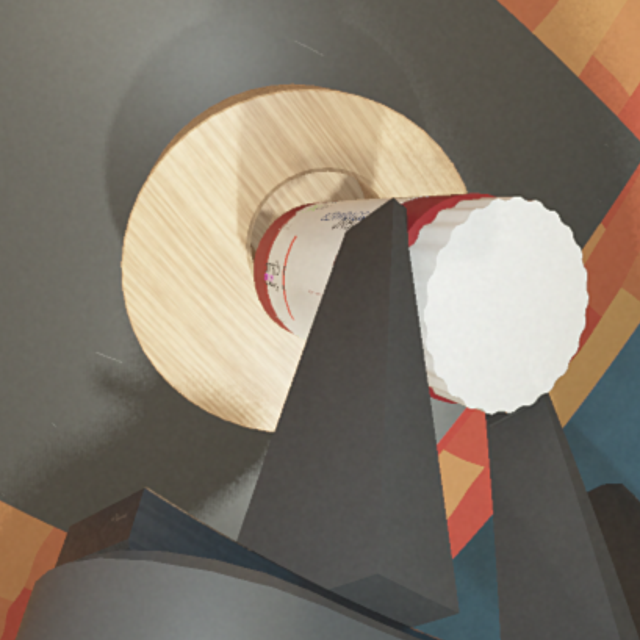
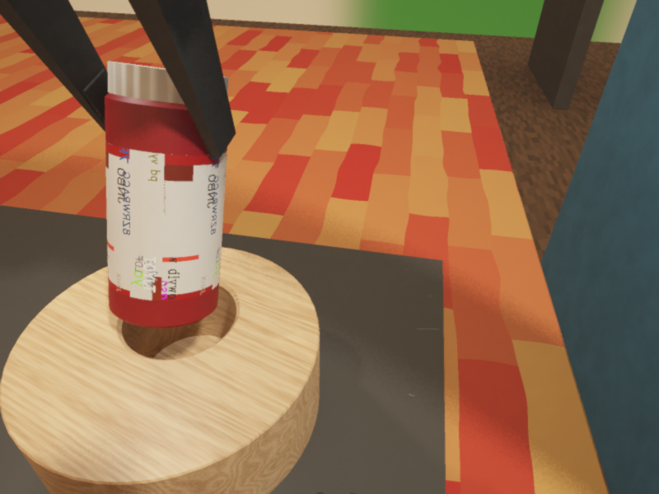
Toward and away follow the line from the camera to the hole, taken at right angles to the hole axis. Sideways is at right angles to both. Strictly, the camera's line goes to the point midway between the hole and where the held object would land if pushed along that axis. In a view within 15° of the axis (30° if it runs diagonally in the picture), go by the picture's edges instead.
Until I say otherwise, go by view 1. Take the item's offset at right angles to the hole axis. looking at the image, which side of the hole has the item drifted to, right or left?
left
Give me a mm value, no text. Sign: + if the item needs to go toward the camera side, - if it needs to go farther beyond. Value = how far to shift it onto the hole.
2.1
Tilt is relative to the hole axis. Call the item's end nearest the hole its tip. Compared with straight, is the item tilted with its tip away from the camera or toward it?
It's tilted with its tip away from the camera.
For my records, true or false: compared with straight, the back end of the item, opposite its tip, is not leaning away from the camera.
True
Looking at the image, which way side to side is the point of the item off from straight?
Left
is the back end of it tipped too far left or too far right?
right
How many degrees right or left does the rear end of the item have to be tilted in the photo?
18.5° left.
